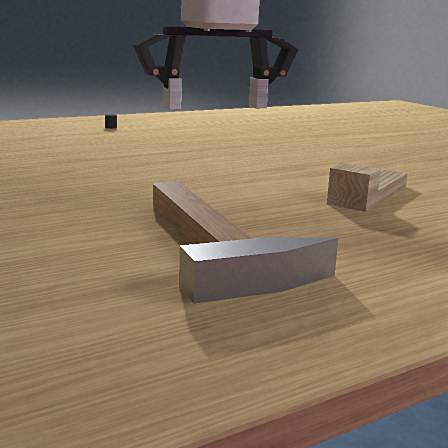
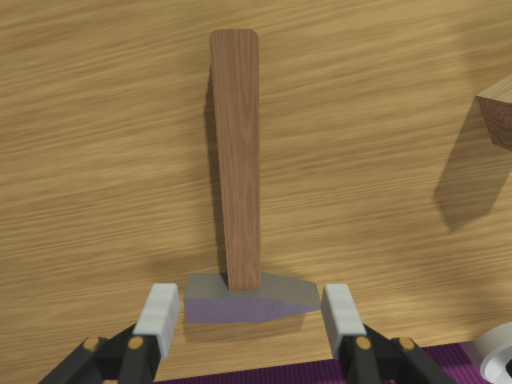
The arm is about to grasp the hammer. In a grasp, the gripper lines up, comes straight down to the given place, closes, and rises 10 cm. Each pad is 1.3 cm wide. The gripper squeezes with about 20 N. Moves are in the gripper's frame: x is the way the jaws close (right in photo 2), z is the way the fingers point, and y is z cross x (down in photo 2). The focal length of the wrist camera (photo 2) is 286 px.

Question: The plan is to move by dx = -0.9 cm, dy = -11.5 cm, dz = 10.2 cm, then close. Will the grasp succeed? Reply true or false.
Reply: false

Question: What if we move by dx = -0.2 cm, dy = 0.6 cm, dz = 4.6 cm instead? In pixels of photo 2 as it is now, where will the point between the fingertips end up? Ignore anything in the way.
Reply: [248, 243]

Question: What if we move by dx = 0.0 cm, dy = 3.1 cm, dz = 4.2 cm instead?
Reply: [250, 280]
